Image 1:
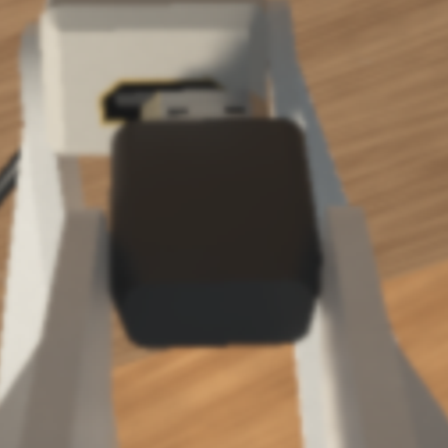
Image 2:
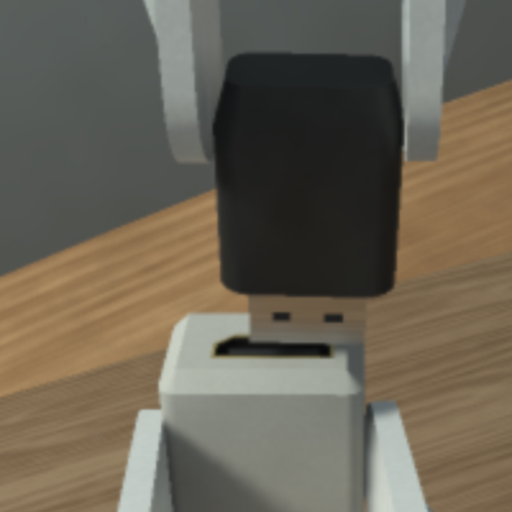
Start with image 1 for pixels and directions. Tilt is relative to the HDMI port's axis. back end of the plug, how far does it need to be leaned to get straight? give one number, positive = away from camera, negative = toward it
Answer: -9.0°

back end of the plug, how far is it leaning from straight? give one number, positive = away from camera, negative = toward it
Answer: +9.0°

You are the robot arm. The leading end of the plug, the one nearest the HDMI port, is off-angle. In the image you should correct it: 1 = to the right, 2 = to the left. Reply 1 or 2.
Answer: 1

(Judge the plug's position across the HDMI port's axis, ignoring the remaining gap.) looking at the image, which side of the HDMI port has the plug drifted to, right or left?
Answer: right

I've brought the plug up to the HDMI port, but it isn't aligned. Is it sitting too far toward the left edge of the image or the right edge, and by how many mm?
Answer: The right edge, 4.4 mm
